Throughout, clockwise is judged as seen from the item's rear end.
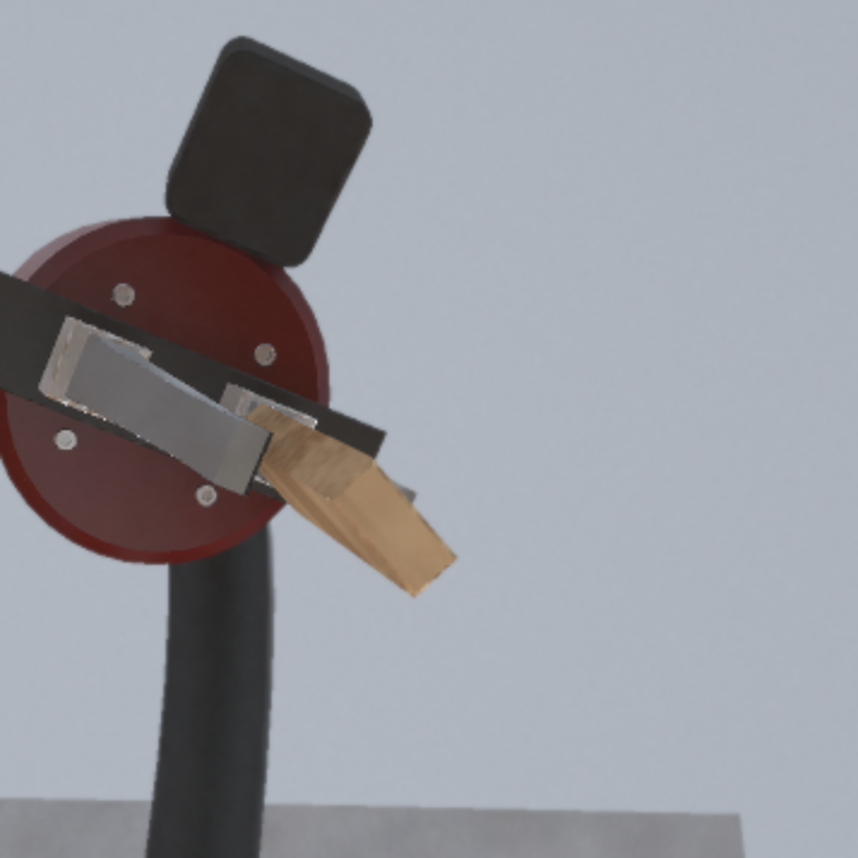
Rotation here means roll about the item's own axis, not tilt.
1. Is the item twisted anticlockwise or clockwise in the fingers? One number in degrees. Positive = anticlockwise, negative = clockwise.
25.3
